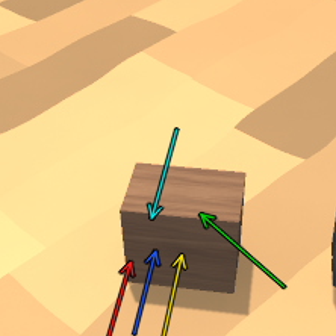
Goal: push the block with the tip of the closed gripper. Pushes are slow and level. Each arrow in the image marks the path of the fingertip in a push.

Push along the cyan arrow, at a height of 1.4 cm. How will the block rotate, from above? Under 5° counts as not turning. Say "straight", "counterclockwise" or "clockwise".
counterclockwise

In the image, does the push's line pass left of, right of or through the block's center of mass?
Left of it

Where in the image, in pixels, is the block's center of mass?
(185, 228)
